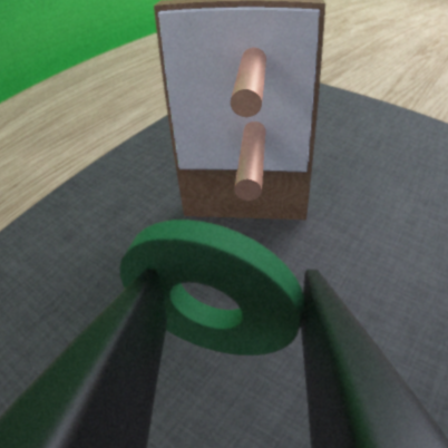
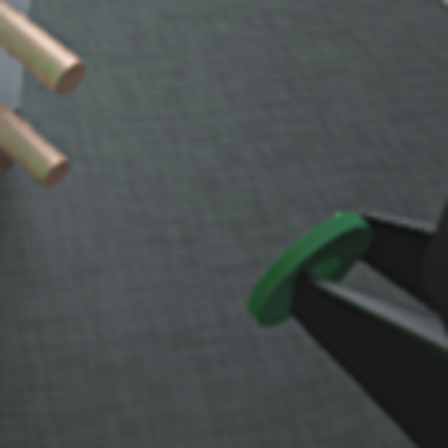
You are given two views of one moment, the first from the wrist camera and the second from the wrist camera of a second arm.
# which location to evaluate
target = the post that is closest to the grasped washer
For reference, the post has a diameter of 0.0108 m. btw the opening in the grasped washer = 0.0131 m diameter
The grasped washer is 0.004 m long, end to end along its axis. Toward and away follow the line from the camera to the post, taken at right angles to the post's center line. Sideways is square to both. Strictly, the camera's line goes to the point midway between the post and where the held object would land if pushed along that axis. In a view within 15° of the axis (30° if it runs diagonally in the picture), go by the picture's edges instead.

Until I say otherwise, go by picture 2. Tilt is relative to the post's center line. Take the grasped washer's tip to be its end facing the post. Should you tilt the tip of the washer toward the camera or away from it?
toward
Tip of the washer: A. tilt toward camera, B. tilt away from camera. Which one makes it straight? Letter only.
A
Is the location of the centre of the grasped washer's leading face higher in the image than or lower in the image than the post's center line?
higher
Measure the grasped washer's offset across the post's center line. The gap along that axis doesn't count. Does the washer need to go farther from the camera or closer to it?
Farther from the camera, by 2.2 mm.
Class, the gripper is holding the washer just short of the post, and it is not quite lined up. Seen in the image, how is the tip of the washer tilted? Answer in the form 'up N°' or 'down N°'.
up 9°
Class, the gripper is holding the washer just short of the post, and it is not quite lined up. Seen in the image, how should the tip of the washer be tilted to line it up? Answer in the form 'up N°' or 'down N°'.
down 9°
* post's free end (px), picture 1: x=246, y=103
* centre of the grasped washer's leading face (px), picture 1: x=213, y=287
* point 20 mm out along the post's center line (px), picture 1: x=240, y=132
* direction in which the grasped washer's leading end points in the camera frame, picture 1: [0.26, -0.70, 0.66]
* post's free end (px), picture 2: x=70, y=79
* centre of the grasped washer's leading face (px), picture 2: x=304, y=264
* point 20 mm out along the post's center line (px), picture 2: x=123, y=122
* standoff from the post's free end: 79.4 mm
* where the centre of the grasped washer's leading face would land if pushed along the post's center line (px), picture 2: x=72, y=70
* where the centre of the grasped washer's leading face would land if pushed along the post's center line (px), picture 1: x=246, y=95
